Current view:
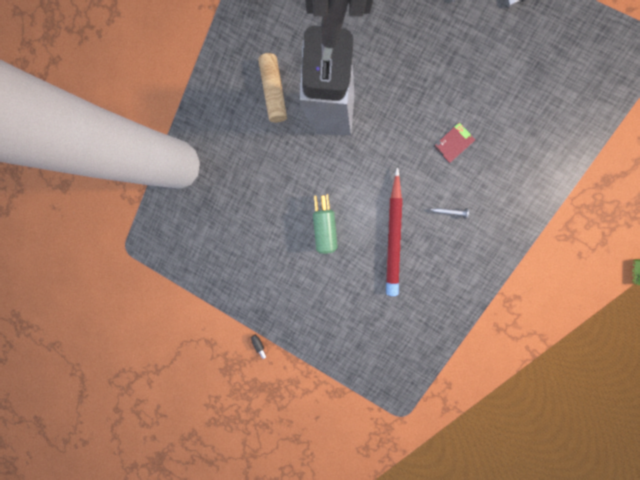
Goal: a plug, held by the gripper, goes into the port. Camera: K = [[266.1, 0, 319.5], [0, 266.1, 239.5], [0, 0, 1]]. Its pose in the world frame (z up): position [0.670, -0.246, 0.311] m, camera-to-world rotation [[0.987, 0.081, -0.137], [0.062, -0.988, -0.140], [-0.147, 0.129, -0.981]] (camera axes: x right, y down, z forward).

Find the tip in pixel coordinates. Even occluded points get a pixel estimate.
(325, 50)

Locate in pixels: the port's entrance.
(326, 69)

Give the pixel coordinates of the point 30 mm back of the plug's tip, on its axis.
(335, 5)

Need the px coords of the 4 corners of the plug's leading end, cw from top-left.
(321, 39), (329, 39), (329, 60), (321, 60)

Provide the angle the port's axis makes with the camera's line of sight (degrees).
25 deg

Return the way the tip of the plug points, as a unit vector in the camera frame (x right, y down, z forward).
[-0.13, -0.02, 0.99]

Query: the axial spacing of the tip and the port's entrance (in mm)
23 mm

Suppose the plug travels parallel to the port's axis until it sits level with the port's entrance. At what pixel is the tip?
(323, 69)

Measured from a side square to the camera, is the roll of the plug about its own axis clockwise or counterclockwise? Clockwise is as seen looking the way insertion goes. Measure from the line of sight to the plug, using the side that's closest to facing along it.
counterclockwise

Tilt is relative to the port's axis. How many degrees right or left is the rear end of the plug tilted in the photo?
4° right.

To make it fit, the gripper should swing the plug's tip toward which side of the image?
Right

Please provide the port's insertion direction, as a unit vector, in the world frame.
[-0.19, 0.00, -0.98]

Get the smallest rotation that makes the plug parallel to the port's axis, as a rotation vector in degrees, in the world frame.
[7, -5, -1]

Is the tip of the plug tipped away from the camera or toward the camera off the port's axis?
toward

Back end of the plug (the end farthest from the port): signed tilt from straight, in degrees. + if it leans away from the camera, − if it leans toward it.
7°
